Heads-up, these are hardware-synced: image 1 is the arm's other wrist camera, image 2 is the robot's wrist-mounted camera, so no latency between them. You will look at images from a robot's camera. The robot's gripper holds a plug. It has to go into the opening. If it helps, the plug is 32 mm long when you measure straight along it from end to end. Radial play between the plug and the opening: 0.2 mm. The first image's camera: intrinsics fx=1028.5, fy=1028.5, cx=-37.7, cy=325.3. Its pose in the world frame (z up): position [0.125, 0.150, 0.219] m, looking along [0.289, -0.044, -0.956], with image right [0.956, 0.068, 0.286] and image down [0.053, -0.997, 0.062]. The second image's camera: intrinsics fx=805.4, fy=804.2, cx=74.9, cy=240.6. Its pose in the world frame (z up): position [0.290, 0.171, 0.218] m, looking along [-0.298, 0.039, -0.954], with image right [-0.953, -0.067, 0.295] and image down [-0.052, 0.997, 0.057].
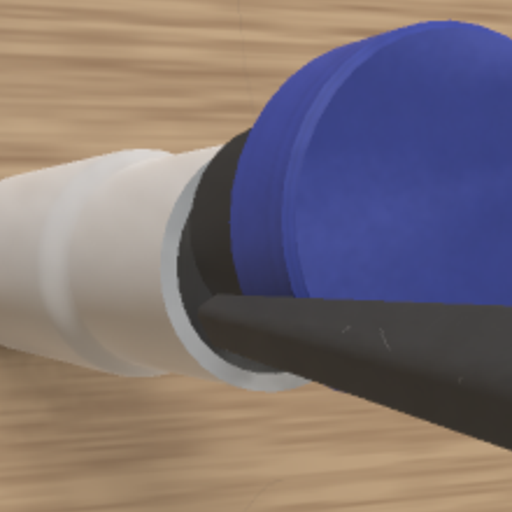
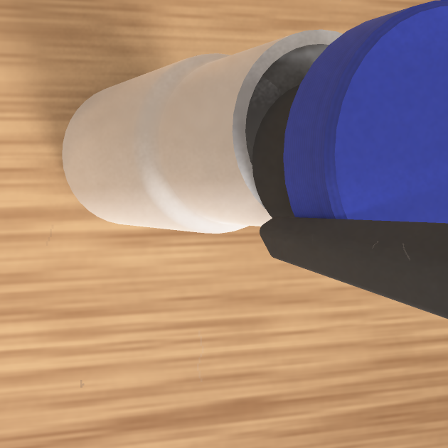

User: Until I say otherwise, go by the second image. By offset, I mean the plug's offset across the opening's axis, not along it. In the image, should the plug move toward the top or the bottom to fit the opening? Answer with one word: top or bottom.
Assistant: top
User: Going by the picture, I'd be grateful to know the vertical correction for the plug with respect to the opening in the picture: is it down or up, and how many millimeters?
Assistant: Up, 5 mm
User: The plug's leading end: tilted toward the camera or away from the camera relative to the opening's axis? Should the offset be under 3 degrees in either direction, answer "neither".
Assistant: neither
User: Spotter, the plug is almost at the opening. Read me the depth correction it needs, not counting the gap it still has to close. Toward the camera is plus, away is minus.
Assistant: -1 mm
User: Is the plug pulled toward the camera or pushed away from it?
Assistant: pulled
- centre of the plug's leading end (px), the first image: (281, 226)
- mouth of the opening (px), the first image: (274, 265)
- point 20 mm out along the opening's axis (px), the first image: (371, 266)
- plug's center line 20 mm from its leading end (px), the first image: (381, 220)
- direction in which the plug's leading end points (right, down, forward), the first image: [-0.29, -0.06, 0.96]
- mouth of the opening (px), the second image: (322, 130)
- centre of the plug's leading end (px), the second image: (324, 161)
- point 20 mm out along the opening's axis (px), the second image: (399, 121)
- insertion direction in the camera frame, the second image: [-0.29, -0.06, 0.95]
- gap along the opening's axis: 1 mm
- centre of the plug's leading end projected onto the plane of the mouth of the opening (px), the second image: (320, 161)
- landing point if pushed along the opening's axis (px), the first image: (277, 226)
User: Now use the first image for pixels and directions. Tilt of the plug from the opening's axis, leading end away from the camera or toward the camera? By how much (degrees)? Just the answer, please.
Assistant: 0 degrees
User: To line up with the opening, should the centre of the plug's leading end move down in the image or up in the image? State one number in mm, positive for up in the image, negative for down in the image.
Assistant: -5
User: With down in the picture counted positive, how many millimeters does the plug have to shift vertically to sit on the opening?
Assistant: 5 mm
